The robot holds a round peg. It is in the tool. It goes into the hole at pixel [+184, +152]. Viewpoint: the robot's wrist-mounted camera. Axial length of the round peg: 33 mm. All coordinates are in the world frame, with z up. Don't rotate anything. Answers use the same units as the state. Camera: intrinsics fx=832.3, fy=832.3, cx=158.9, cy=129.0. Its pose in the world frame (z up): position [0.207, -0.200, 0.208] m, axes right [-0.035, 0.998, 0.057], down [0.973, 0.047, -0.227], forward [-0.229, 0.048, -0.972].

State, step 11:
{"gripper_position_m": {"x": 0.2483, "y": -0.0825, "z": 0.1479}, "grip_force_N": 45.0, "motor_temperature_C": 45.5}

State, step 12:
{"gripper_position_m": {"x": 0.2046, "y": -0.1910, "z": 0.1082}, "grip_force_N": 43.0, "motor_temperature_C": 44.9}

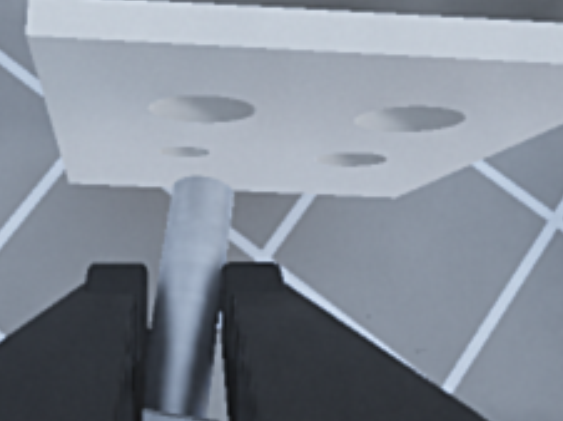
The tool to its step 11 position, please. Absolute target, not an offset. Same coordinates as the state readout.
{"x": 0.2483, "y": -0.0825, "z": 0.1479}

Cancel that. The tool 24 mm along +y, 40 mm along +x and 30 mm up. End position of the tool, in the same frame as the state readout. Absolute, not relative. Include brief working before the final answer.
Now at {"x": 0.2046, "y": -0.1910, "z": 0.1082}
Move by {"x": 0.0400, "y": 0.0240, "z": 0.0300}
x: 0.2046 + 0.0400 = 0.2446
y: -0.1910 + 0.0240 = -0.1670
z: 0.1082 + 0.0300 = 0.1382
Answer: {"x": 0.2446, "y": -0.1670, "z": 0.1382}
